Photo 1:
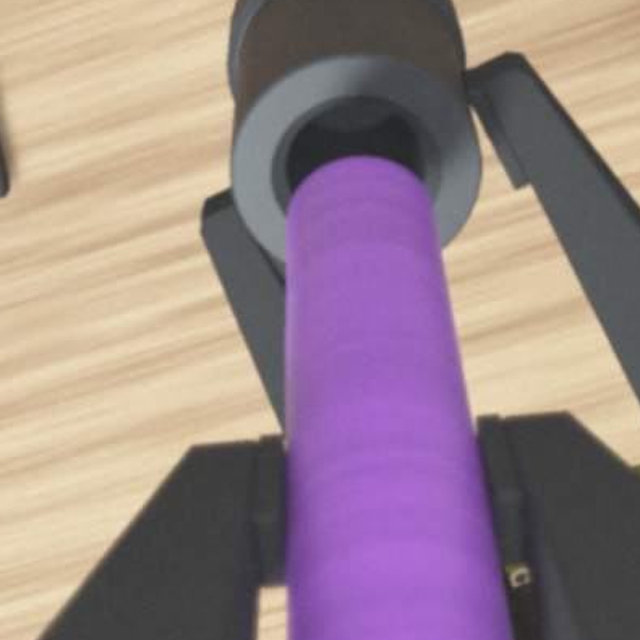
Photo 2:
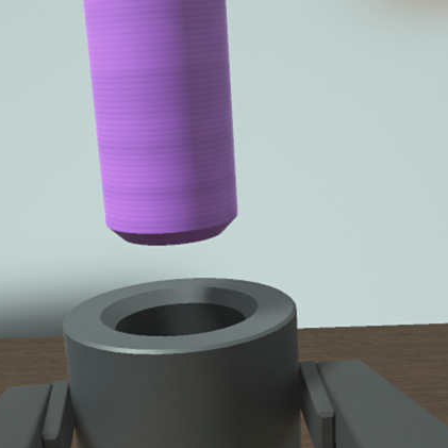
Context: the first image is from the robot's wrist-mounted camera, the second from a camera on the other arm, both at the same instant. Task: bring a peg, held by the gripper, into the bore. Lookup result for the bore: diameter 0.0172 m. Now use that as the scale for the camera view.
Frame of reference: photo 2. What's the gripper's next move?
It's lined up and straight, so guide it straight in.
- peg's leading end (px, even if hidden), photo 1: (360, 215)
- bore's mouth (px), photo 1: (356, 175)
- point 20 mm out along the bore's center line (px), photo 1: (364, 258)
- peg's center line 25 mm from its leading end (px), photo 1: (371, 334)
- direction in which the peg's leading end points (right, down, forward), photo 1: [-0.06, -0.55, 0.83]
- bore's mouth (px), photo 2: (179, 309)
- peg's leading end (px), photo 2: (173, 233)
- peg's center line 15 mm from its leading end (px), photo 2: (163, 114)
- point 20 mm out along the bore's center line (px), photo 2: (167, 157)
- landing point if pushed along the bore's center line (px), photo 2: (179, 309)
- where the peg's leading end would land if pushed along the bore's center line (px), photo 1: (356, 175)
